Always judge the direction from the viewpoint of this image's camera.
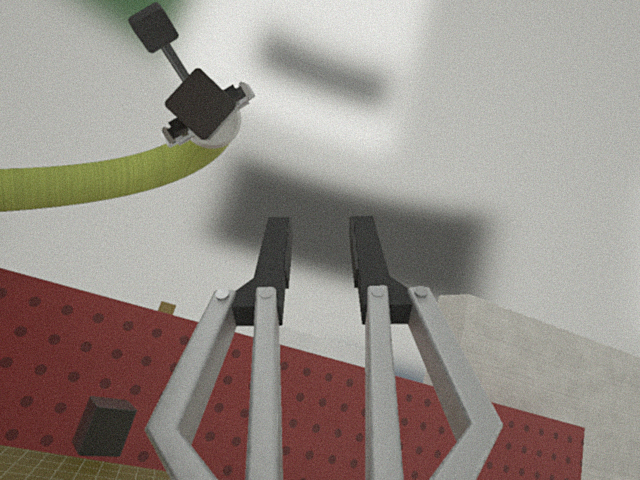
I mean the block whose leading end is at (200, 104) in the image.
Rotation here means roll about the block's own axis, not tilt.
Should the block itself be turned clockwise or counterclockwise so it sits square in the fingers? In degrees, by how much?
Clockwise, 15.3°
